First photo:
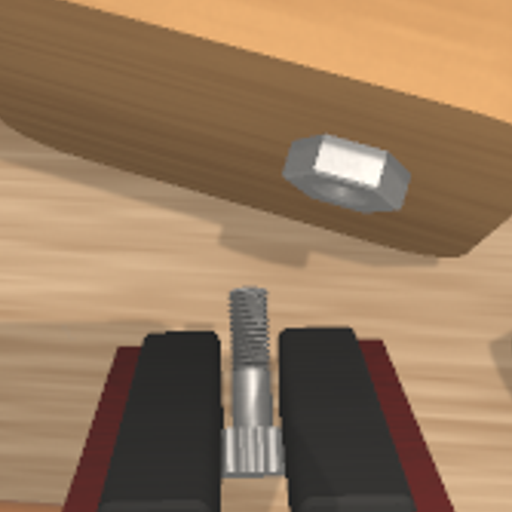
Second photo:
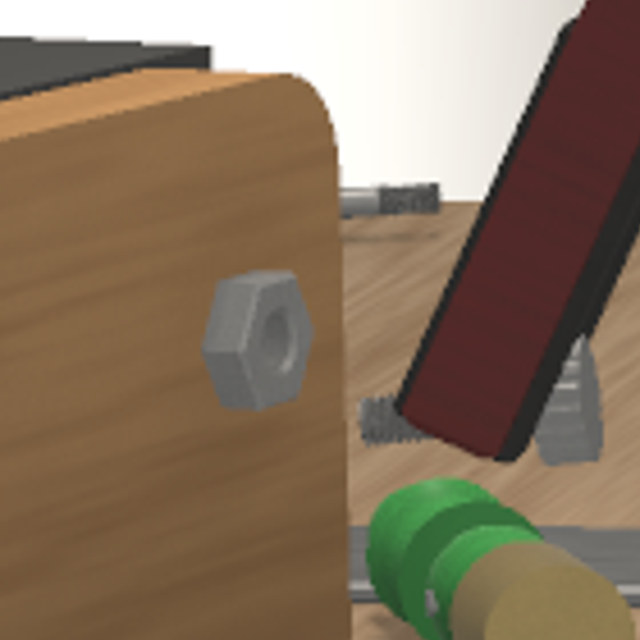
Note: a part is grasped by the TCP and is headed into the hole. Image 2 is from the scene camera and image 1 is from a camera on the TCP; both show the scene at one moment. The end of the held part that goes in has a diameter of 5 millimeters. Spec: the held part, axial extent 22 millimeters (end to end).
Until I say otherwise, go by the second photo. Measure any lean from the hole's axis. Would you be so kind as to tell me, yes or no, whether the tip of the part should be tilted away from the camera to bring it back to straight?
Yes
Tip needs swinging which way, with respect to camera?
Away from the camera.
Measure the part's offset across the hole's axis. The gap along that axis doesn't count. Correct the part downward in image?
No
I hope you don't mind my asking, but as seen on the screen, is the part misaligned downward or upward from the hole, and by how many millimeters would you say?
Downward, 7.2 mm
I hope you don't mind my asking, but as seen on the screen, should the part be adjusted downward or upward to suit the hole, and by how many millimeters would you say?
Upward, 7.2 mm
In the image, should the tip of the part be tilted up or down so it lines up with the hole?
up
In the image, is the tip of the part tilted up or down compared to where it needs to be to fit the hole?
down
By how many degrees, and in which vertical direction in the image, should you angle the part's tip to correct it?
10° up
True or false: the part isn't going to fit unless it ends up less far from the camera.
False
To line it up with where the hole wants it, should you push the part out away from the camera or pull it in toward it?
Push out
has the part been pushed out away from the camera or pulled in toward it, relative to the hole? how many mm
pulled in toward the camera, 6.1 mm
